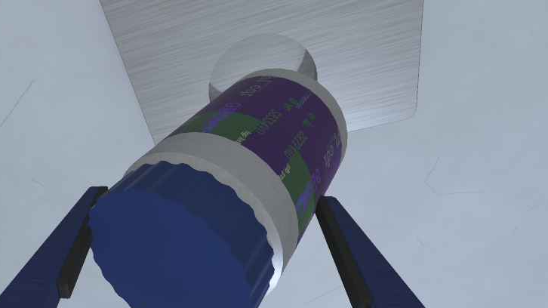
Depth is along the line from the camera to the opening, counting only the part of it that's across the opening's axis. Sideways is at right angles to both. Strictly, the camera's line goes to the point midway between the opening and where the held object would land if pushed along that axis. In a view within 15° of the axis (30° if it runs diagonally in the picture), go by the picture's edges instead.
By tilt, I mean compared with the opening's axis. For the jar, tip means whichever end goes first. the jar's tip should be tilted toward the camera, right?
yes
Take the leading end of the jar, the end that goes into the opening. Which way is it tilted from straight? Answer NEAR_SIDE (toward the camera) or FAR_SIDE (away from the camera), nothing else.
FAR_SIDE
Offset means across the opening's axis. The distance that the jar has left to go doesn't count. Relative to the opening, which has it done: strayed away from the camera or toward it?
toward
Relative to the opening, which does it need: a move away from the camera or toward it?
away
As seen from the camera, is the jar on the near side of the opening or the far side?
near
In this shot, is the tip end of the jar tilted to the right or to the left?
It's tilted to the right.
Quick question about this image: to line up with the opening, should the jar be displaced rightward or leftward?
It should be displaced leftward.
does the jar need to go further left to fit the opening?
yes
